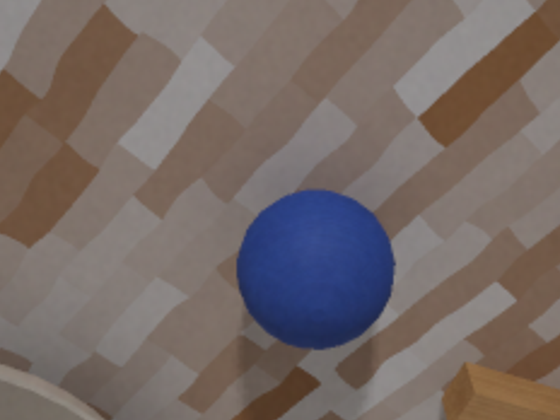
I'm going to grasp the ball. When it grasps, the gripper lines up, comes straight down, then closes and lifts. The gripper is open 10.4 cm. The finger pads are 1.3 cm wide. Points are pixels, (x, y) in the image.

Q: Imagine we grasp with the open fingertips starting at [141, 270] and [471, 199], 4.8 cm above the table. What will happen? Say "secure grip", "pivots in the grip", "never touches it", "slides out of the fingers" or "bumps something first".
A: never touches it
